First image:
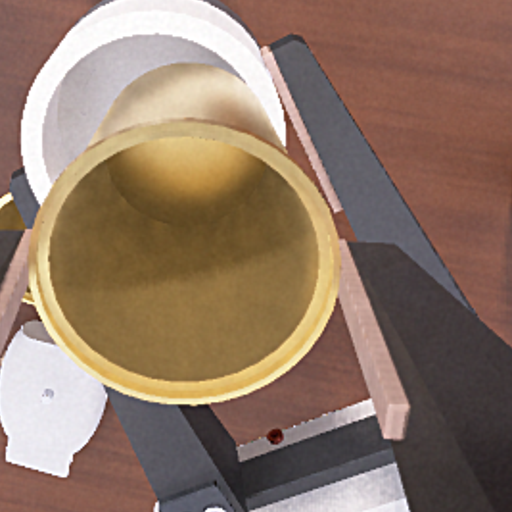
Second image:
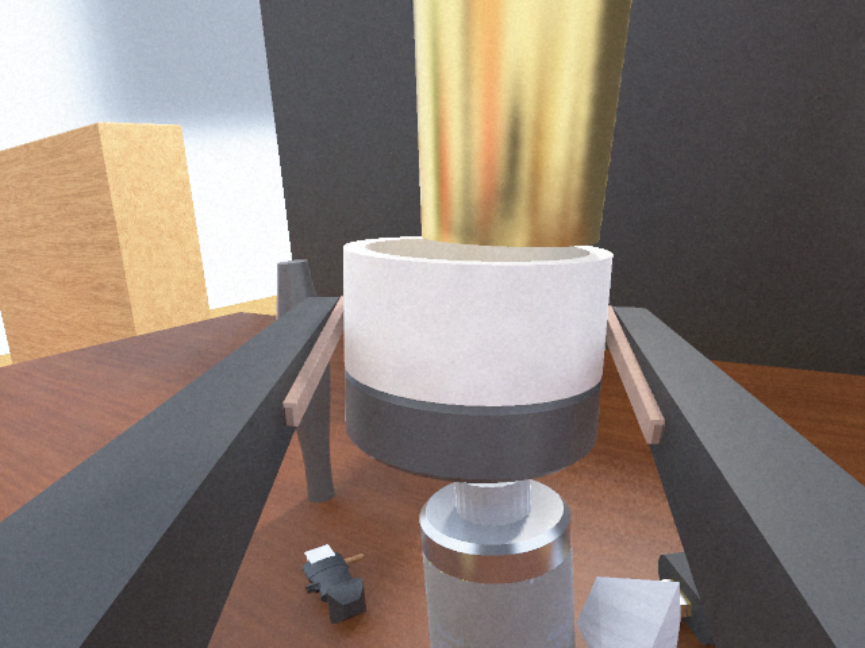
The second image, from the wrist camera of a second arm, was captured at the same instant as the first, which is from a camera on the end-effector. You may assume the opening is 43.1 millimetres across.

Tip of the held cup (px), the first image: (185,148)
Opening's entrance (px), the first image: (151,146)
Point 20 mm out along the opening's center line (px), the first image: (145,181)
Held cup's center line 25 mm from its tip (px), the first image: (184,194)
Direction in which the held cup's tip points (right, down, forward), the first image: [0.11, -0.41, 0.90]
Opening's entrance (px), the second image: (476,247)
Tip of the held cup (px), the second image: (508,238)
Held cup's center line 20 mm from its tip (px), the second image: (514,127)
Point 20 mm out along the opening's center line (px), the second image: (479,140)
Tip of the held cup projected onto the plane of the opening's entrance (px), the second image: (508,250)
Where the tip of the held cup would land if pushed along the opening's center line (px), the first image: (185,145)
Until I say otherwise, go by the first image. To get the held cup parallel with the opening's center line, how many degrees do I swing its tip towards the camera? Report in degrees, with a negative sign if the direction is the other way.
0
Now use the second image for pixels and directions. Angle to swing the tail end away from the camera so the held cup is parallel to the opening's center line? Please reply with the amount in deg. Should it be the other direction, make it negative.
0
